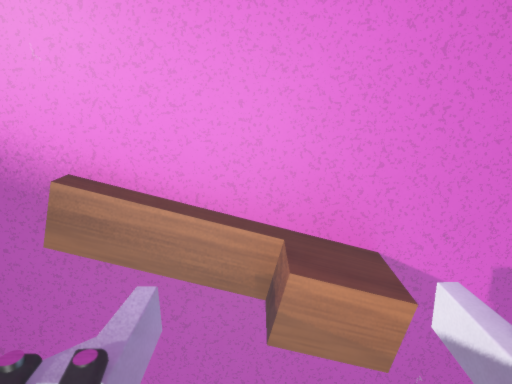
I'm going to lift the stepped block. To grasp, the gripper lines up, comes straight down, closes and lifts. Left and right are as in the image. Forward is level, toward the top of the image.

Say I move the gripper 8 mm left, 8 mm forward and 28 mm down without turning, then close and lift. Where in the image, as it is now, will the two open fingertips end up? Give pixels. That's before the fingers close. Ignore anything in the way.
(158, 246) and (379, 243)

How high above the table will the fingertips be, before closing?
27 mm

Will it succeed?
No.
